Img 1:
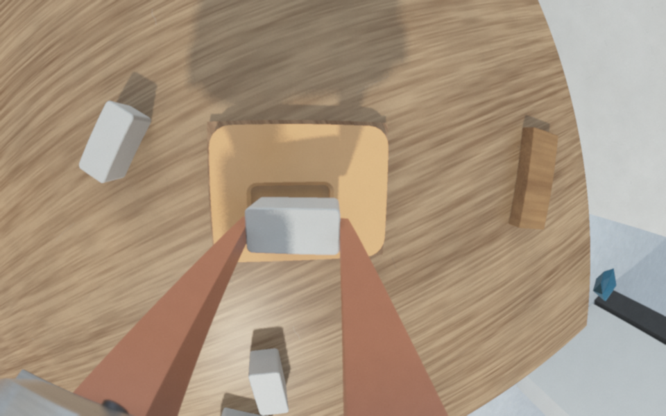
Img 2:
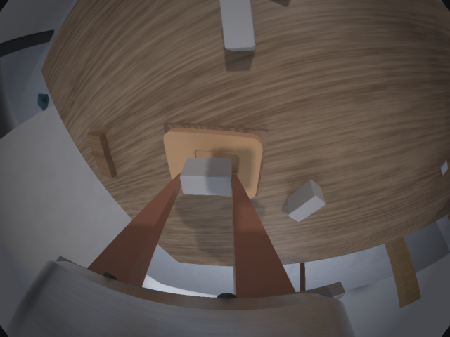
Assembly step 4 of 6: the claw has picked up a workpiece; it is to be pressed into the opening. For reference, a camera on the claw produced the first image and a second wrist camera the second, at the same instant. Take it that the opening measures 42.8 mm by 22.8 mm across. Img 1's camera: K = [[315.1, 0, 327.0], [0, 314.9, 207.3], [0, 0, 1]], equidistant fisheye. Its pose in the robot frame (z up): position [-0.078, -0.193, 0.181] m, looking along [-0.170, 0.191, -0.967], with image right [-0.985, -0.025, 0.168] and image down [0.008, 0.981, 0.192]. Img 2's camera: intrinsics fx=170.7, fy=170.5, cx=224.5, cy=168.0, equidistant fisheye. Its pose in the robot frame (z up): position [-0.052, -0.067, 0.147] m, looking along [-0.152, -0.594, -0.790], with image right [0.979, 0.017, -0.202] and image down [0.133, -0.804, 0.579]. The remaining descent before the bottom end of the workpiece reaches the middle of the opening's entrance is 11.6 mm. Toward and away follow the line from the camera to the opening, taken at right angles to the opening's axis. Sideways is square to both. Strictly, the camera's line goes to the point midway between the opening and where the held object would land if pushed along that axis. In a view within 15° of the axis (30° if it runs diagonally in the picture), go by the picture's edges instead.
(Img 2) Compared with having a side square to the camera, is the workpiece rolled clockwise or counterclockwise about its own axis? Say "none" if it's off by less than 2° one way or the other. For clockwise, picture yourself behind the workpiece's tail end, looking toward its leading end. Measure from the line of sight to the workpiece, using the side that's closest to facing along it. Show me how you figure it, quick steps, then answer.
Across its leading end, its midline runs from (187, 166) to (230, 167)
Square to the camera, that would run from (187, 163) to (230, 170)
So it's rolled about 11° counterclockwise
So: counterclockwise
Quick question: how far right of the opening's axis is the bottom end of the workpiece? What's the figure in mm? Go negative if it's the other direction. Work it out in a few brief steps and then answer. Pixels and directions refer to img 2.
Leading end at (209, 166), opening at (215, 163)
Gap along the axis ≈ 11.6 mm
Pushed straight in, it lands at (212, 160)
Its miss has a component of 4.2 px left
Scale that way ≈ 1.04 px/mm
Offset = 4.2 / 1.04 = 4.0 mm
So: -4.0
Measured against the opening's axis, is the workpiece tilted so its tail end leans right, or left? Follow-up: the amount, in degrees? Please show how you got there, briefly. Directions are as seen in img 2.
Leading end at (209, 166)
20 mm back along its center line: (206, 181)
If it were straight, that would be at (202, 180)
The difference has a component of 4.1 px right
At about 1.23 px/mm, that's 4.1 / 1.23 = 3.3 mm
Its tail end leans asin(3.3 / 20) = 9° that way, so its leading end points left
So: right, 9°
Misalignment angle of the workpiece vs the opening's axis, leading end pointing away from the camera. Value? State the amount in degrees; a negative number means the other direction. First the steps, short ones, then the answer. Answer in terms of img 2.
Leading end at (209, 166)
20 mm back along its center line: (206, 181)
If it were straight, that would be at (202, 180)
The difference has a component of 1.4 px toward the camera
At about 0.87 px/mm, that's 1.4 / 0.87 = 1.6 mm
Its tail end leans asin(1.6 / 20) = 5° that way, so its leading end points away from the camera
So: +5
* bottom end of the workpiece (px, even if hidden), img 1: (298, 217)
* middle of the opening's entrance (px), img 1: (290, 207)
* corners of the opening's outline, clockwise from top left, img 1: (249, 186), (330, 185), (330, 226), (251, 228)
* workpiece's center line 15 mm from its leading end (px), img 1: (294, 224)
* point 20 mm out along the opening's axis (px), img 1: (293, 215)
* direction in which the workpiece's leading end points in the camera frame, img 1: [0.02, -0.20, 0.98]
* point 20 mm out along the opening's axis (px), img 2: (209, 175)
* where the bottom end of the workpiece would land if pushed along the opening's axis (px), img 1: (296, 212)
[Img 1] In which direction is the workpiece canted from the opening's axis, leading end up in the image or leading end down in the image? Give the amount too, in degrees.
up, 1°
